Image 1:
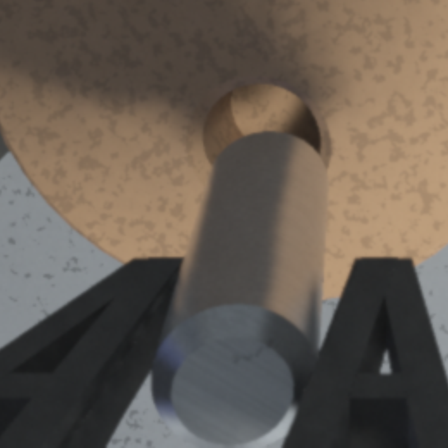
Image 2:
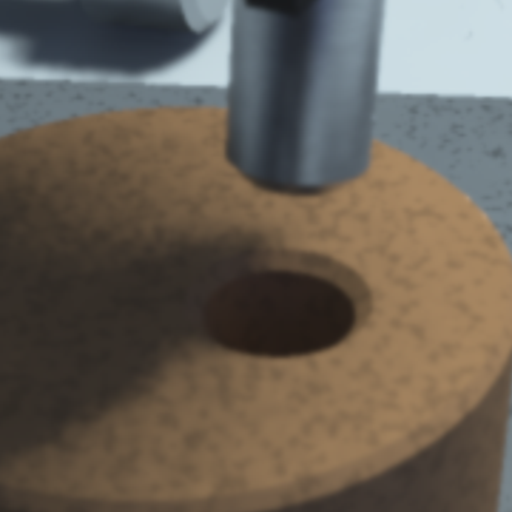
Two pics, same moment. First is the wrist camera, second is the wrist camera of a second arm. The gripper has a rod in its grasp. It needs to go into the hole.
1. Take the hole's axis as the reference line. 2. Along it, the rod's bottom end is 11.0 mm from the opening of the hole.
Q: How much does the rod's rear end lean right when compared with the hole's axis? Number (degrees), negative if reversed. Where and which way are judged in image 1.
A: 10
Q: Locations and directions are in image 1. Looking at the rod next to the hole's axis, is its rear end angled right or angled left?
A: right
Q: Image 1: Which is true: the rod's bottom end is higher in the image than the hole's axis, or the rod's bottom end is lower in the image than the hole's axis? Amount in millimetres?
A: higher, 0.2 mm
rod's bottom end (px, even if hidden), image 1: (269, 180)
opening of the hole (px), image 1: (258, 145)
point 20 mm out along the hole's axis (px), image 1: (210, 217)
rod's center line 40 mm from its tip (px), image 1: (235, 374)
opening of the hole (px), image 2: (279, 300)
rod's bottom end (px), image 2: (296, 176)
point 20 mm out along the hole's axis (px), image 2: (277, 105)
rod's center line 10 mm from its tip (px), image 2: (304, 68)
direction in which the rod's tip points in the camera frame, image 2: [-0.06, 0.89, 0.45]
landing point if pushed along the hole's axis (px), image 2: (295, 277)
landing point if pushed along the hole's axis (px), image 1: (291, 143)
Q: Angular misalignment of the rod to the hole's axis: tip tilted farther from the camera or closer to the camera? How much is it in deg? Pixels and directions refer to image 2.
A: closer, 9°
